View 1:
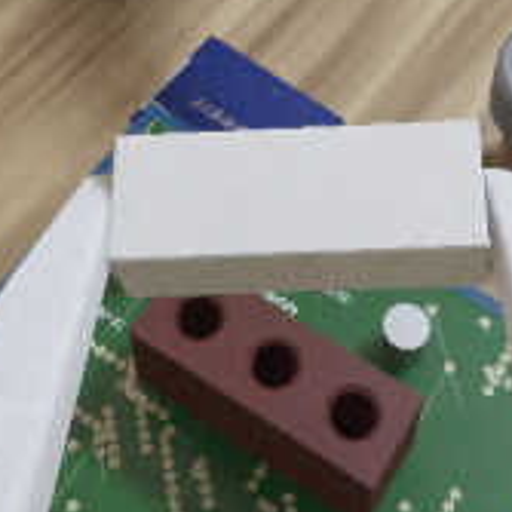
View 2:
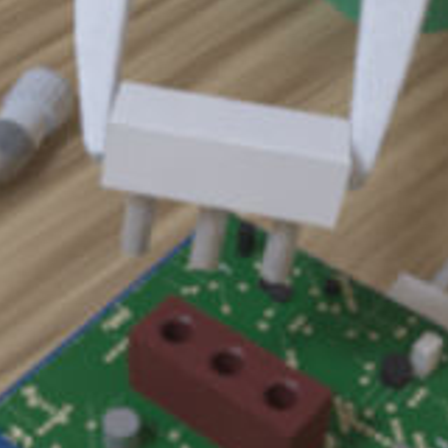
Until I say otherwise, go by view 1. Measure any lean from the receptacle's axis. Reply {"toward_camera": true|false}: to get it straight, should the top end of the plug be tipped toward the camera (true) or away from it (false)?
{"toward_camera": false}
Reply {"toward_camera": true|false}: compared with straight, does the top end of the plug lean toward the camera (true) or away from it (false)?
{"toward_camera": true}
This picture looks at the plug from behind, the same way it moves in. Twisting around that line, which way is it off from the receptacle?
Counterclockwise.
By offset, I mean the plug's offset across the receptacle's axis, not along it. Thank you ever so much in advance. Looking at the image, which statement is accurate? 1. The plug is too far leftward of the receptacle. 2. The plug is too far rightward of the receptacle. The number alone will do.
2
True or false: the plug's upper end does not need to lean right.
false
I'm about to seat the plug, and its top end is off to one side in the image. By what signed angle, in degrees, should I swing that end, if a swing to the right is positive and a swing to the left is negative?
6°
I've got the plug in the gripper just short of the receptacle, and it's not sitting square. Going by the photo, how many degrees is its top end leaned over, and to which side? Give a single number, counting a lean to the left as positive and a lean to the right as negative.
6°
